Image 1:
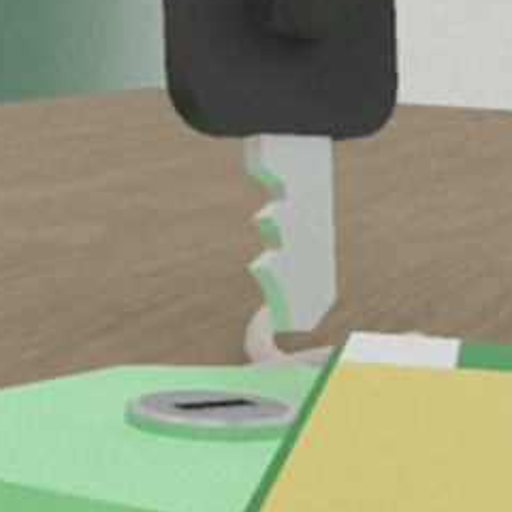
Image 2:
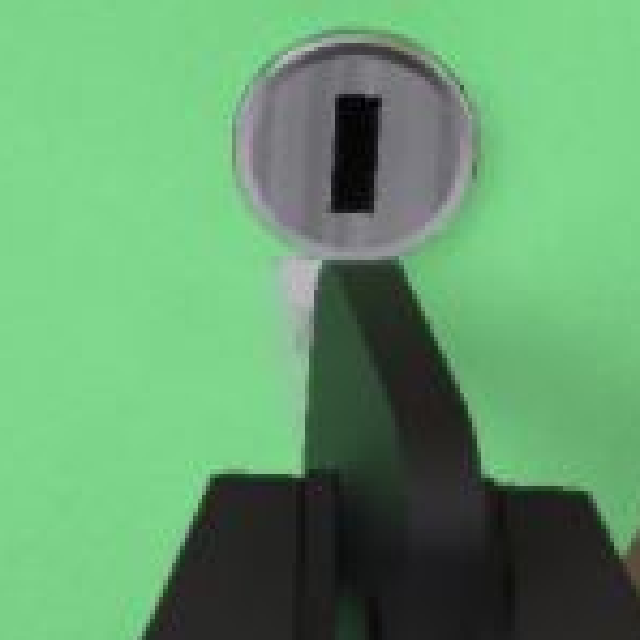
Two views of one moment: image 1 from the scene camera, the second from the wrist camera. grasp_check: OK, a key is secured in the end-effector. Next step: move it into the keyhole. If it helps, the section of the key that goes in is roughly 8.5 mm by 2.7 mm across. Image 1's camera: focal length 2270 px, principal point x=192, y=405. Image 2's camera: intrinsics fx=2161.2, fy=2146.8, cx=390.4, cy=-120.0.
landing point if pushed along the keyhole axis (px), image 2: x=288, y=227
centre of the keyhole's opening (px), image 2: x=355, y=154
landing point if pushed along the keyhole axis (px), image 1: x=288, y=409
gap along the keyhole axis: 7.7 mm
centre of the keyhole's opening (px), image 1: x=214, y=404
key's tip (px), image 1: x=293, y=330
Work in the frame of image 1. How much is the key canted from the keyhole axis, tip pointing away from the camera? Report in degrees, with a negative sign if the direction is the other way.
-10.1
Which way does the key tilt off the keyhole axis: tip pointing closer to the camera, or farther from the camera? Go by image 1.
closer
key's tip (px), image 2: x=285, y=274
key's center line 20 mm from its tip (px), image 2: x=341, y=434
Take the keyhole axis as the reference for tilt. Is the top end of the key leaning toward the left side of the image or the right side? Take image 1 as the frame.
Left side
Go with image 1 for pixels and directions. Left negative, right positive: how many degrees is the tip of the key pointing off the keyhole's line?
5.1°
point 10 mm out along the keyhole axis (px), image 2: x=355, y=212
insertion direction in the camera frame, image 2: [-0.02, -0.25, 0.97]
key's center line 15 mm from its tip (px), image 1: x=288, y=174
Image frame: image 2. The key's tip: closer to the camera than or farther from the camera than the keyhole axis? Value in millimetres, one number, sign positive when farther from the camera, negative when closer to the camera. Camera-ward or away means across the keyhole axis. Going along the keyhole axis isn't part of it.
5.7
